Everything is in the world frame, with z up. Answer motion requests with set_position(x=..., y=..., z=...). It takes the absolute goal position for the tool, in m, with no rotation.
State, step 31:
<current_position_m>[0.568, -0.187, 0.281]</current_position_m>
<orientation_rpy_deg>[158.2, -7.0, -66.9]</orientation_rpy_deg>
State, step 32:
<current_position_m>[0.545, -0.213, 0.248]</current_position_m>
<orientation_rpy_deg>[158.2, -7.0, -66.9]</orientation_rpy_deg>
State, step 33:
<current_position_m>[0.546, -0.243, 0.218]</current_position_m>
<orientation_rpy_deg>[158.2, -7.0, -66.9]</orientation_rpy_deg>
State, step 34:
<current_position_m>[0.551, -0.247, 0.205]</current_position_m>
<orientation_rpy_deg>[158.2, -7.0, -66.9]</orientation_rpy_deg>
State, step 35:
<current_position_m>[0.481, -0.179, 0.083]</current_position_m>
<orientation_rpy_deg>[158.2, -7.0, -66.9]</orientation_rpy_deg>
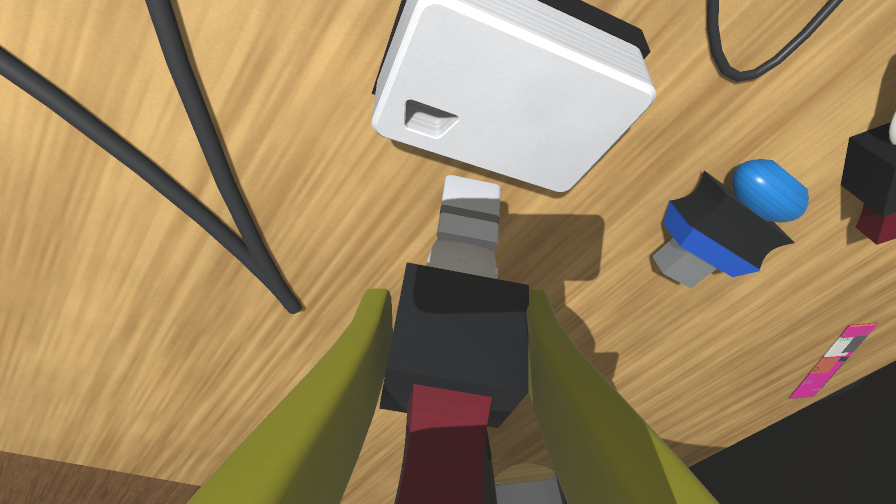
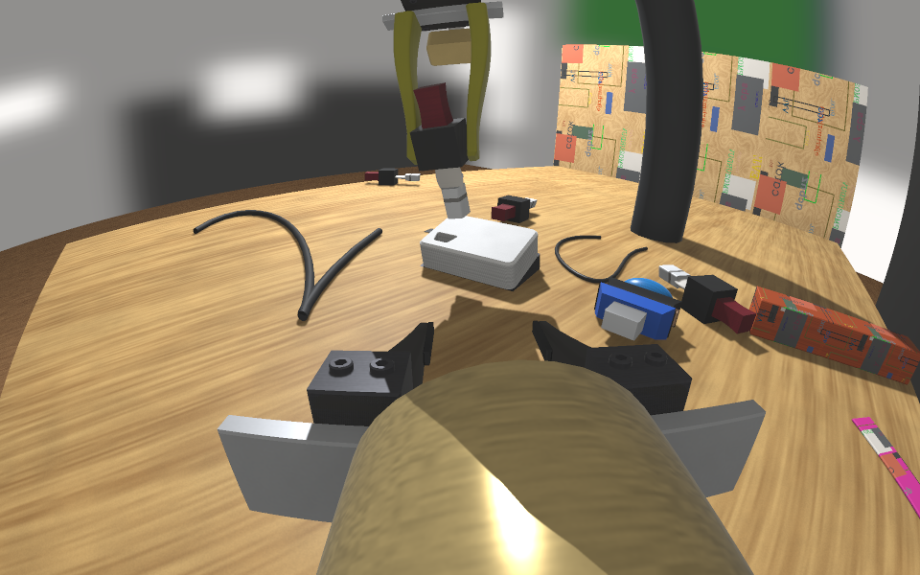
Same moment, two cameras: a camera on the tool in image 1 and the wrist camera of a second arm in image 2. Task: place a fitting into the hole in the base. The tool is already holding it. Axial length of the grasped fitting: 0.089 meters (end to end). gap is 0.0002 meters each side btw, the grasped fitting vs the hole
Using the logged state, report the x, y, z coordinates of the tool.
[0.481, -0.179, 0.083]
